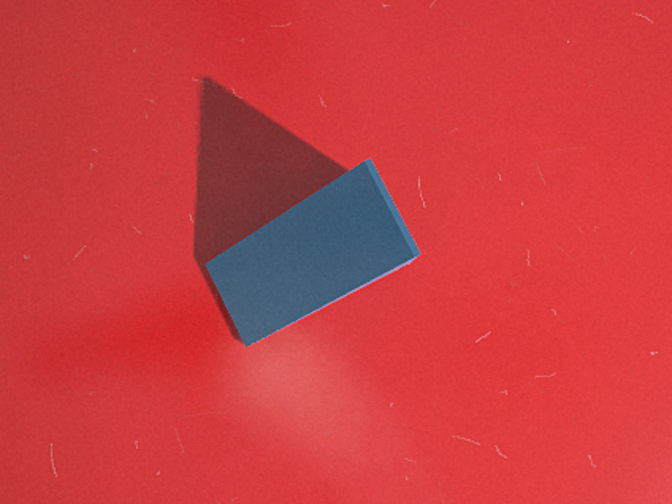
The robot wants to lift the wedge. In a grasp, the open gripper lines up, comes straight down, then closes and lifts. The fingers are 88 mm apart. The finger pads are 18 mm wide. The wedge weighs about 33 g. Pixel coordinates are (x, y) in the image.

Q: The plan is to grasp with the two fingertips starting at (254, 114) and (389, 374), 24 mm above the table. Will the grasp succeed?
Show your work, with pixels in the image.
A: Way in: clear.
The fingers overlap it by 4 mm from their tips.
Width at the pads: 30 mm
Once gripped, the pads press on it head-on.
Weight: about 33 g
Center of mass: (329, 248), 4 mm horizontally from the middle of where it's gripped
The pads can hold that.
Answer: Yes
